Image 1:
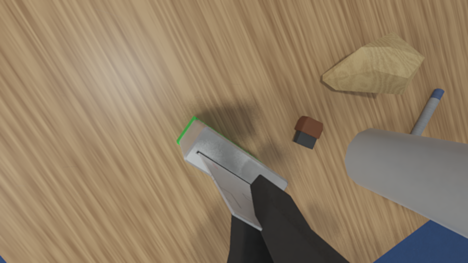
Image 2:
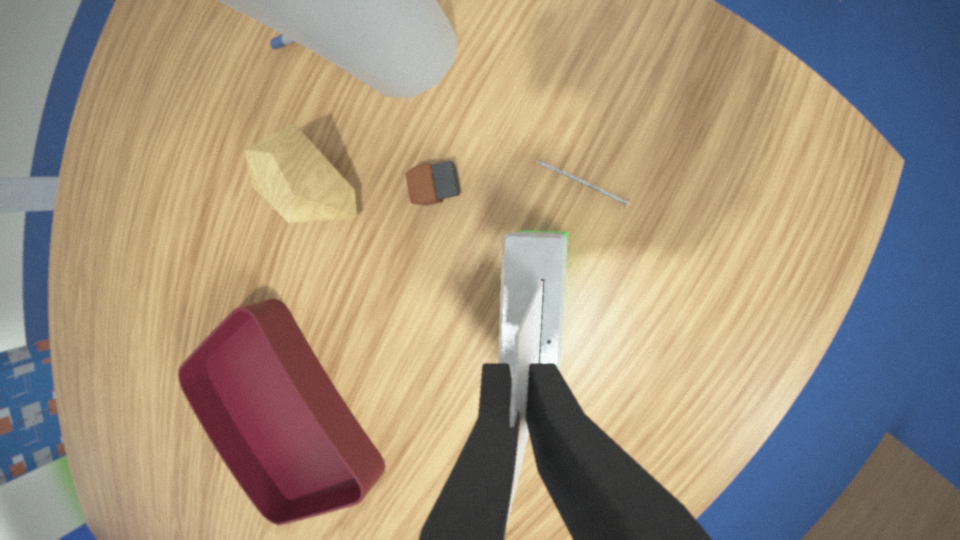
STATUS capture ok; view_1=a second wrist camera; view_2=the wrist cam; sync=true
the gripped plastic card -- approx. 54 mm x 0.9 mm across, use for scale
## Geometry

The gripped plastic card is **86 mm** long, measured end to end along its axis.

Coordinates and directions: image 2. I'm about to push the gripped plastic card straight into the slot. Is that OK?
Yes. It's lined up and straight, so slide it straight in.
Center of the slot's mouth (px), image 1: (229, 172)
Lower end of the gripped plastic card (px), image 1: (230, 173)
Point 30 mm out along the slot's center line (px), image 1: (242, 187)
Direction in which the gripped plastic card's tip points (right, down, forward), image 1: [-0.27, -0.13, 0.95]
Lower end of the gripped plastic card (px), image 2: (538, 343)
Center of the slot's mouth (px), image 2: (539, 341)
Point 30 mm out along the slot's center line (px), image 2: (533, 364)
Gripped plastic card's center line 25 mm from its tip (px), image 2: (533, 362)
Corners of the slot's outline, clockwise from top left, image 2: (540, 280), (544, 280), (537, 396), (533, 396)
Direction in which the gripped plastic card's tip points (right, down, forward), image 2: [0.22, -0.12, 0.97]
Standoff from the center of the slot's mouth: 2.6 mm
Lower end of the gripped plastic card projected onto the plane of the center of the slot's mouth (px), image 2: (539, 341)
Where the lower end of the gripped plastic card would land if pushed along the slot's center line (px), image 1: (229, 172)
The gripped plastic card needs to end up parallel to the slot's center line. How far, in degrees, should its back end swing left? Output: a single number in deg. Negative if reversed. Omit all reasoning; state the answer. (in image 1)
0
